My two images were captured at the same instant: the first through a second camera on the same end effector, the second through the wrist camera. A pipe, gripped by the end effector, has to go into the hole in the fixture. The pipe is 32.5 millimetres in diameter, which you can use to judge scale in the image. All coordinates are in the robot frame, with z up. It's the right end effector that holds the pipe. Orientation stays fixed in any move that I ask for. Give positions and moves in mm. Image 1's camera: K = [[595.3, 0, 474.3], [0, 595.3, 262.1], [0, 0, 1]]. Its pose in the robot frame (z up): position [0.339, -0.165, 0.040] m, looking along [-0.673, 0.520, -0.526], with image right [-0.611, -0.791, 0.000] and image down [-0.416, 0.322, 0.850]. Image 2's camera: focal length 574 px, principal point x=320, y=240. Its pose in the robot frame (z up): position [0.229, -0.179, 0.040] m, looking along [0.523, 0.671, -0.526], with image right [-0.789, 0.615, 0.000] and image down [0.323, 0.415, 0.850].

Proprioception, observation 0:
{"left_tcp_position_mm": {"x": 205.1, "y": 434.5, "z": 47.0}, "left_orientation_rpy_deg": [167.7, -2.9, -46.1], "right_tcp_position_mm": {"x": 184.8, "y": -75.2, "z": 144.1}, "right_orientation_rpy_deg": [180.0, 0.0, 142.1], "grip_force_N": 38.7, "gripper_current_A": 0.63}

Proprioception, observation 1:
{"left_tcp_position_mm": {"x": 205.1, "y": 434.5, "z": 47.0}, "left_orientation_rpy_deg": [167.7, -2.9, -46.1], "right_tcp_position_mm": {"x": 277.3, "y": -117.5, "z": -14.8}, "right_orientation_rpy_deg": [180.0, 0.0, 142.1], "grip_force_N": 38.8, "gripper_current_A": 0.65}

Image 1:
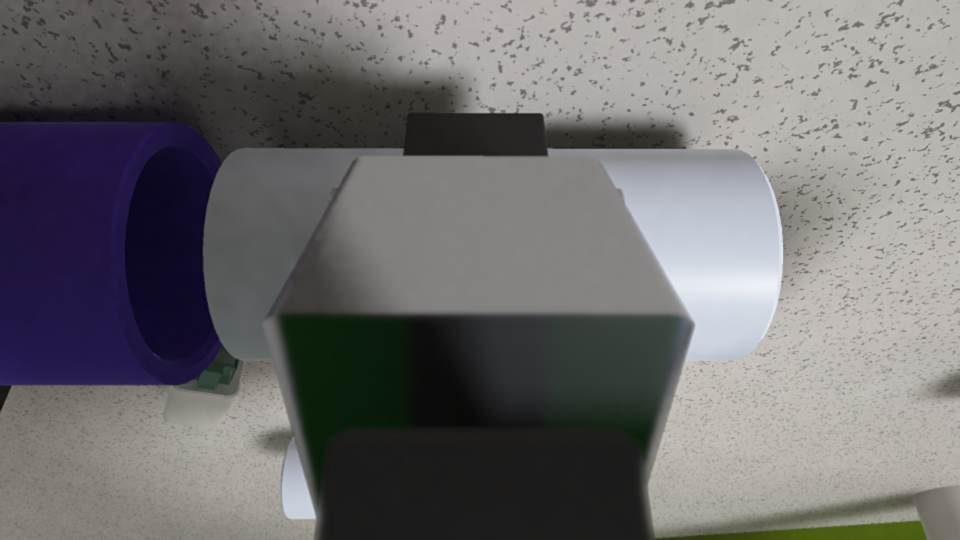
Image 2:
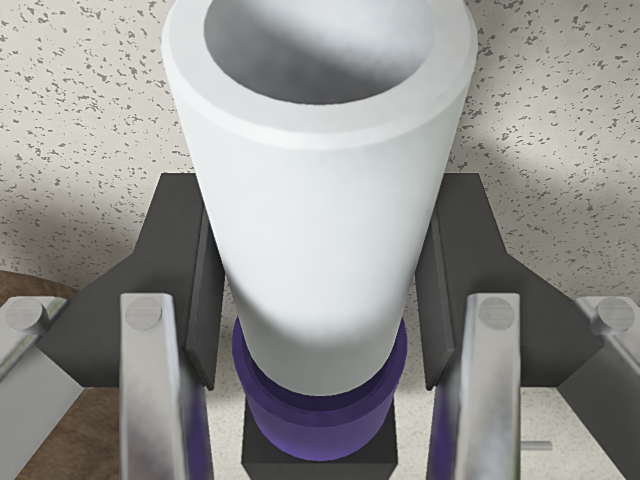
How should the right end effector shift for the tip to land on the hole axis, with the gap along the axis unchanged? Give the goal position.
{"x": 277.4, "y": -117.6, "z": -14.8}
